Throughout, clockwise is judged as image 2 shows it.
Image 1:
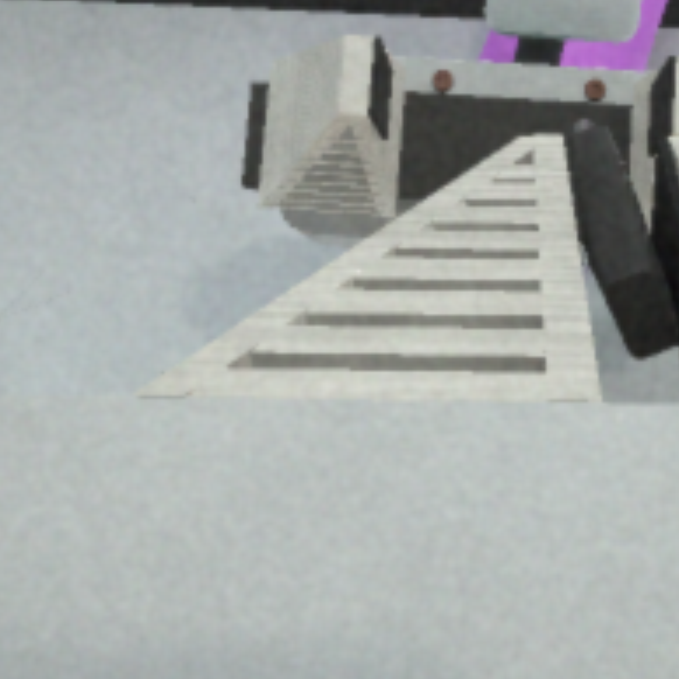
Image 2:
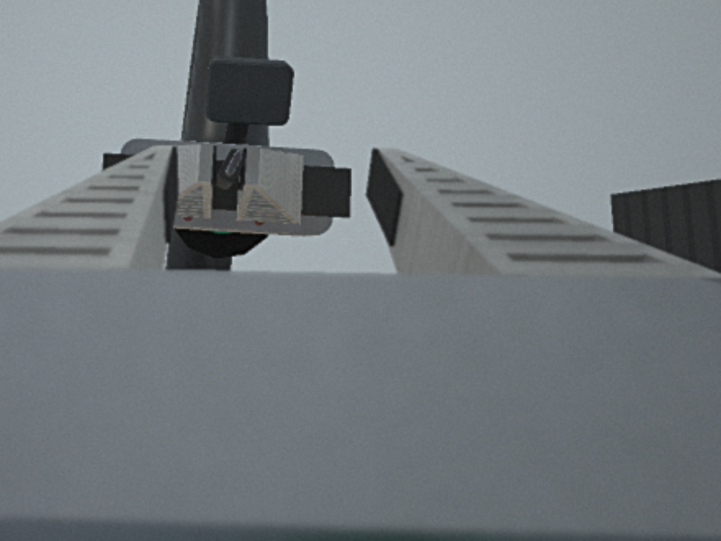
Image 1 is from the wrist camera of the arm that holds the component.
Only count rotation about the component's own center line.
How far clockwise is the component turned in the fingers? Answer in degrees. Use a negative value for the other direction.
24
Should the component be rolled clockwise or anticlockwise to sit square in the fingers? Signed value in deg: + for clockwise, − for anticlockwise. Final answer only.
-24
